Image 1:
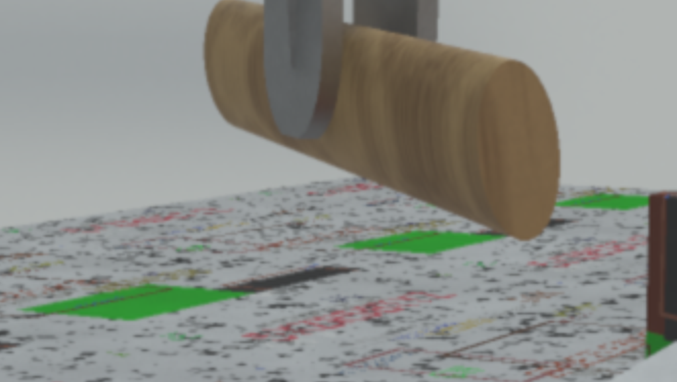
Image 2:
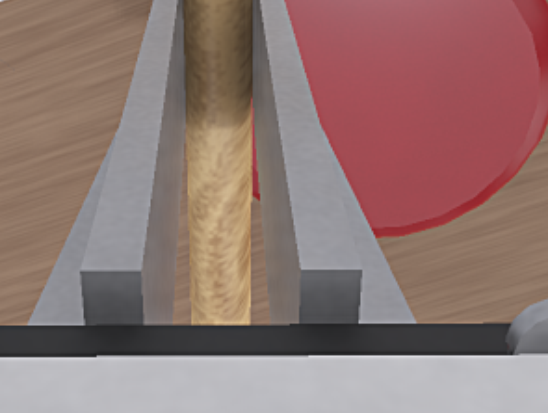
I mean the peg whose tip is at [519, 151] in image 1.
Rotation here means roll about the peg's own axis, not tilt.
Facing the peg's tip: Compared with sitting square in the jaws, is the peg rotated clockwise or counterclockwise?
Counterclockwise
